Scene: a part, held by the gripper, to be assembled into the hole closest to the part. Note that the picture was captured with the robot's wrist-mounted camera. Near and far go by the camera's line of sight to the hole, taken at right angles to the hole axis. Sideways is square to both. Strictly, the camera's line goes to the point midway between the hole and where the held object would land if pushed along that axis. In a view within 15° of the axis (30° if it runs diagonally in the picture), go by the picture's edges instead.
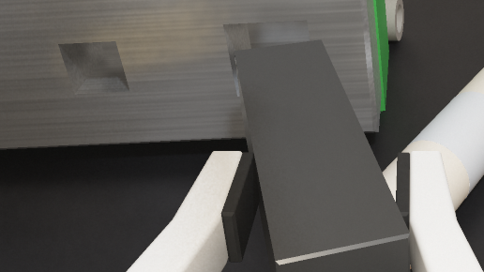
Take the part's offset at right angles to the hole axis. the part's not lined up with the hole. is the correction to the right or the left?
to the left
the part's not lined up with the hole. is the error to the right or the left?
to the right
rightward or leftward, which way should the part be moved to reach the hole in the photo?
leftward
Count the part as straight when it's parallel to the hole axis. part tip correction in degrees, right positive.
15
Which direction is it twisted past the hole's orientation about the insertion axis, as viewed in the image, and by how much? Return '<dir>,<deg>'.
clockwise,3
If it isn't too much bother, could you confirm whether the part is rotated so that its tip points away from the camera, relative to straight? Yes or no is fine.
Yes
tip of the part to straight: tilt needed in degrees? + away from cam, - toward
-8°
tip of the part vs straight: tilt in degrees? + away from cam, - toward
+8°
